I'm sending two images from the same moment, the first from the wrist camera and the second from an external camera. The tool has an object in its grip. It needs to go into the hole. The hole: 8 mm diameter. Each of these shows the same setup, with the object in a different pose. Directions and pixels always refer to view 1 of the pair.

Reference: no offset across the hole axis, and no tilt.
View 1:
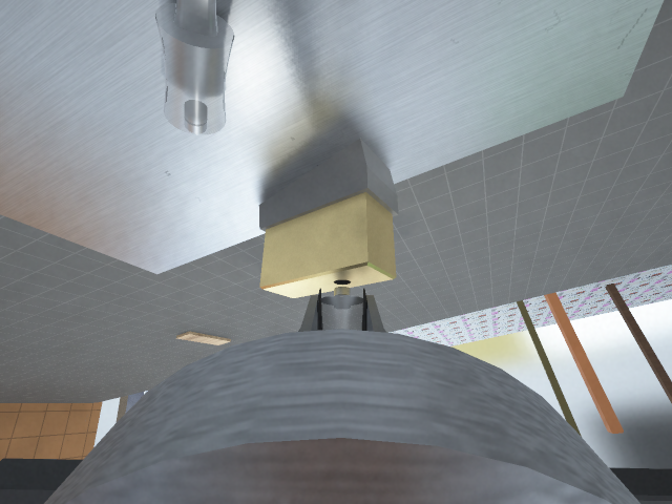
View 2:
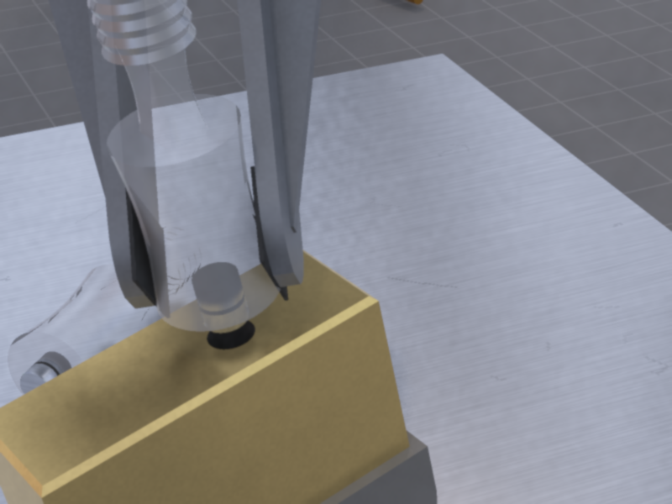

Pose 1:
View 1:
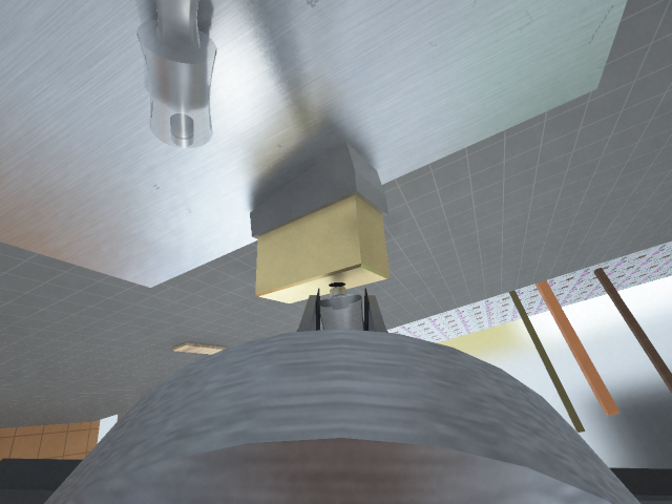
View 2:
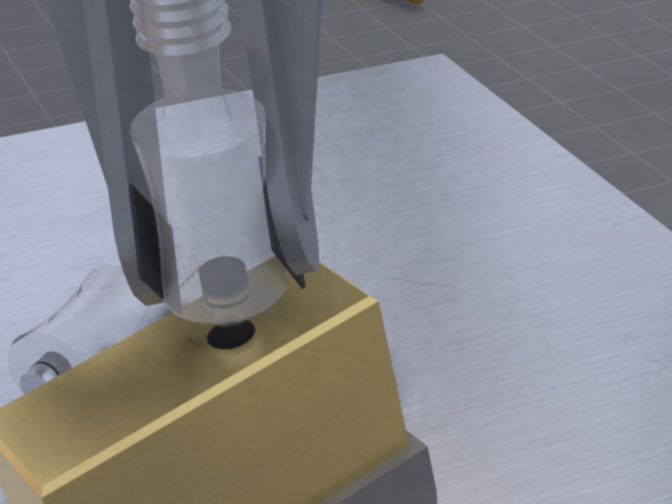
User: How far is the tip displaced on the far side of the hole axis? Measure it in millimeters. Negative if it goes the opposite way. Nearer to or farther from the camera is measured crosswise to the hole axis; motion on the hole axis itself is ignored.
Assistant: -2
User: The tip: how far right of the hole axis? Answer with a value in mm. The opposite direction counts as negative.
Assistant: 0

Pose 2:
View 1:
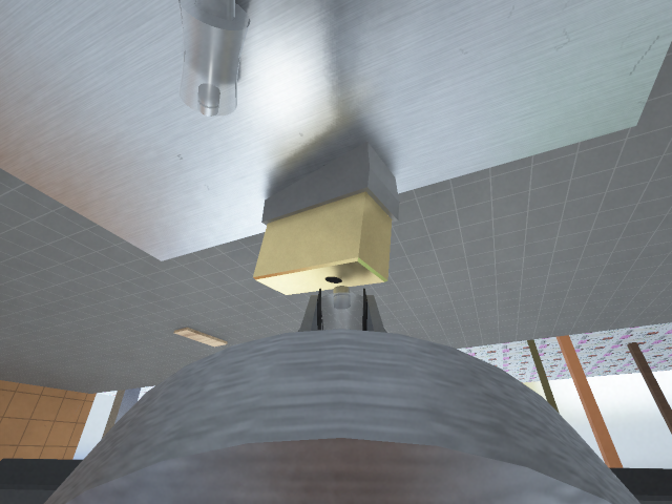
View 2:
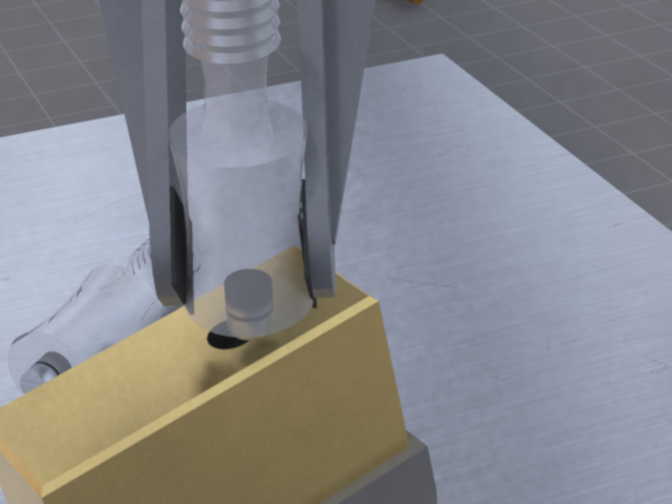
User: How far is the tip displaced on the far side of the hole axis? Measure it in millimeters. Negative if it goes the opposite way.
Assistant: +2
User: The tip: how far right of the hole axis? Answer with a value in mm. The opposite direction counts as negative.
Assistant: +4

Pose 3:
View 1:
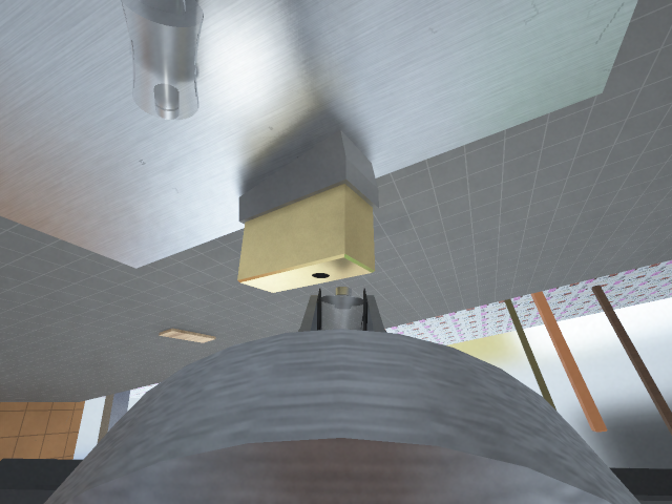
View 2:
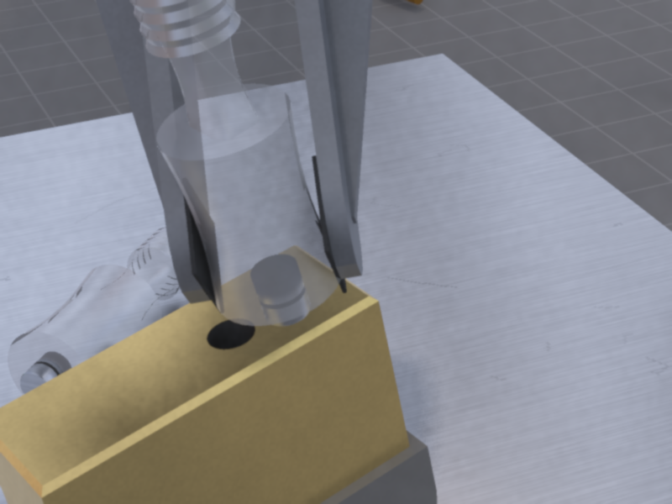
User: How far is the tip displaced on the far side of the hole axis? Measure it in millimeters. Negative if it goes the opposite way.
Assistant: +3
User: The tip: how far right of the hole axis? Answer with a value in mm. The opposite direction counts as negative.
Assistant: +11

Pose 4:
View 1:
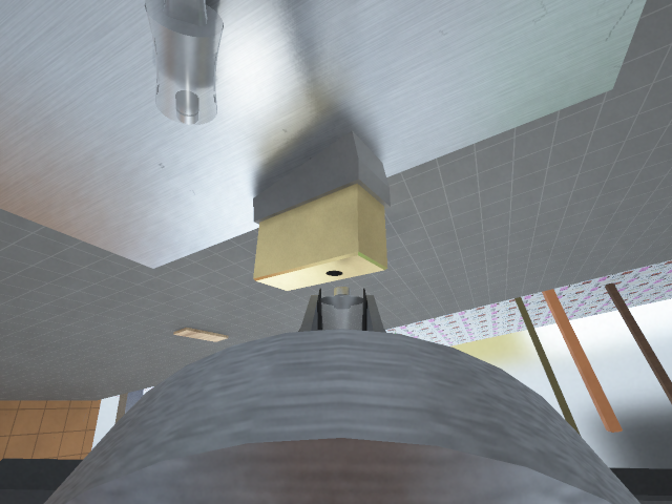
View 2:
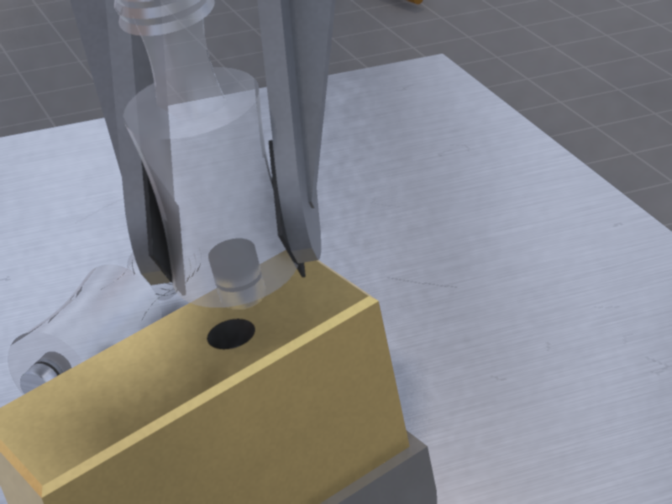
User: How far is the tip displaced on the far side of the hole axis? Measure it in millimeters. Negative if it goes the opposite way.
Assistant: 0
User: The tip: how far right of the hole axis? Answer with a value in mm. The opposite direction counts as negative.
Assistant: +4
